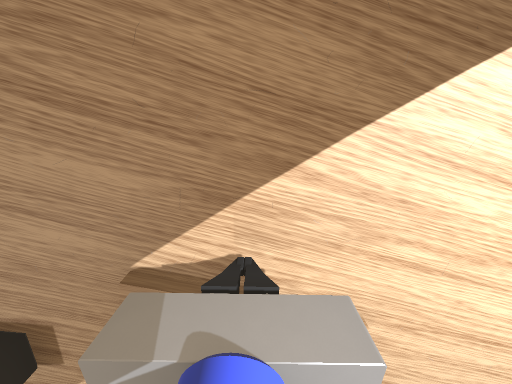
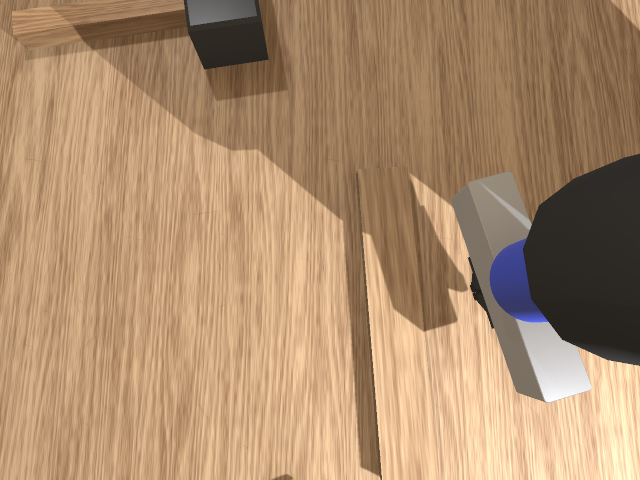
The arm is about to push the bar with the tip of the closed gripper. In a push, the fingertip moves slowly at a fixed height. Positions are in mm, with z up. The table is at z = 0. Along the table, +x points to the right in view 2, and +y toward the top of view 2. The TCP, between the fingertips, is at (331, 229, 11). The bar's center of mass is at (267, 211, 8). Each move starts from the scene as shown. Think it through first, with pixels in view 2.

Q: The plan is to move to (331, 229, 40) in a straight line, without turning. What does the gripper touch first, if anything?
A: Path of the gripper's tip: (476, 291) to (490, 288)
Height above the table: 11 mm to 40 mm
Nothing is in the way.
Answer: Nothing

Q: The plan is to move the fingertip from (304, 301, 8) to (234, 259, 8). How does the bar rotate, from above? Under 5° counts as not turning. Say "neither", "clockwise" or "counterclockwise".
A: Center of mass: (394, 315)
Path: (436, 203) to (350, 254)
Looking along the push, its line passes 58 mm right of the center of mass.
Pushing on the right turns it counterclockwise.
Answer: counterclockwise

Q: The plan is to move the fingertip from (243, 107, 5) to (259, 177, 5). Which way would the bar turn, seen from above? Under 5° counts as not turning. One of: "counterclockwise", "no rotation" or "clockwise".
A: Center of mass: (394, 315)
Path: (365, 456) to (385, 359)
The line of the push goes through the center of mass.
The fingertip meets that side 74° from head-on, so it slides along it, and the force ends up right of the center of mass.
That turns it counterclockwise.
Answer: counterclockwise
